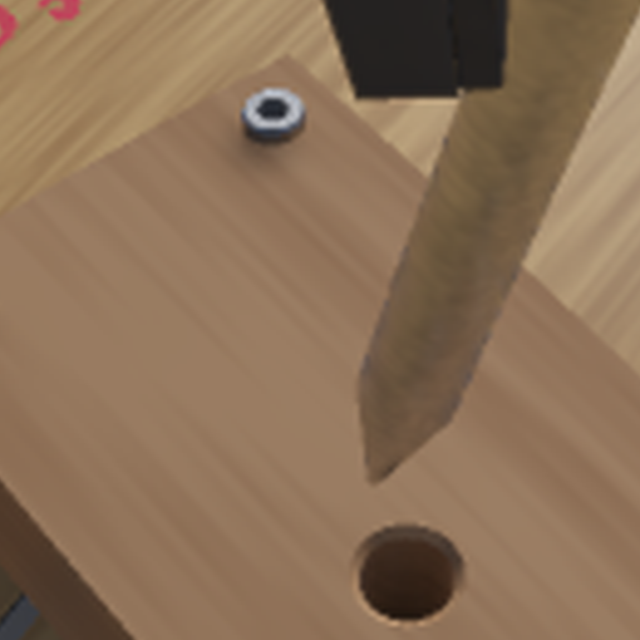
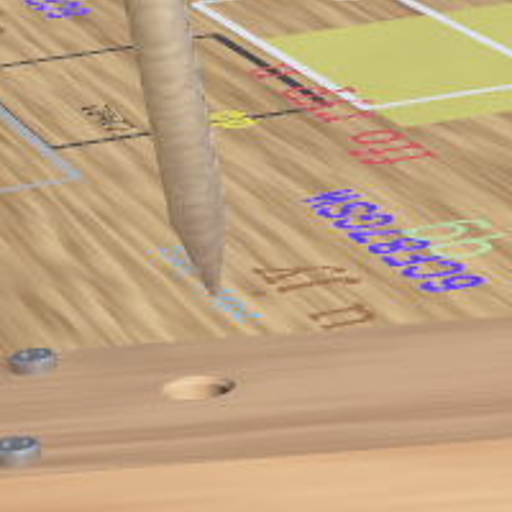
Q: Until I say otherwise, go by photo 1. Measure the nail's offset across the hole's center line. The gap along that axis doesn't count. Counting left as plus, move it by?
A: -2.4 mm

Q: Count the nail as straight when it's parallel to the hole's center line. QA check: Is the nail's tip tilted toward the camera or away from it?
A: The tip is tilted 2° toward the camera.

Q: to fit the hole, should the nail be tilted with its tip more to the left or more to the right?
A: right

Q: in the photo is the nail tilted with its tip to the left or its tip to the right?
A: left

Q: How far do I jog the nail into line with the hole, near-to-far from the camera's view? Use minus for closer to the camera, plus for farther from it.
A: -1.2 mm

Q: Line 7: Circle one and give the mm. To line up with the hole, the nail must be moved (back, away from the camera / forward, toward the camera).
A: Forward, toward the camera, 1.2 mm

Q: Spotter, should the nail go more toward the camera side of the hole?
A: Yes
